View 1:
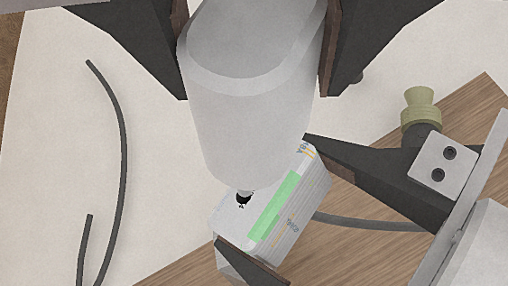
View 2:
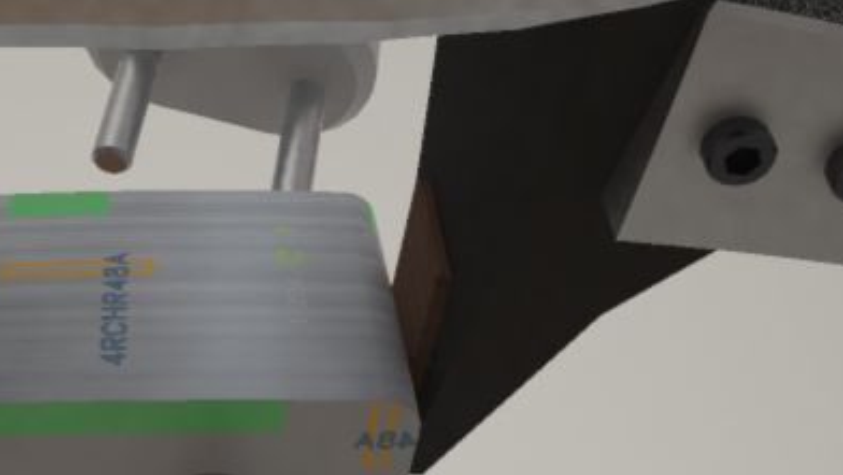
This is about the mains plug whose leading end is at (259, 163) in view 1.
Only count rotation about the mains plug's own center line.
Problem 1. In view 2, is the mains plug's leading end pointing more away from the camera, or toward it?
toward
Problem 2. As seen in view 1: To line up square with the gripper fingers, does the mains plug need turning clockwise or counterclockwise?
counterclockwise
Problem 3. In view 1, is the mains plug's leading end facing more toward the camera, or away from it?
away
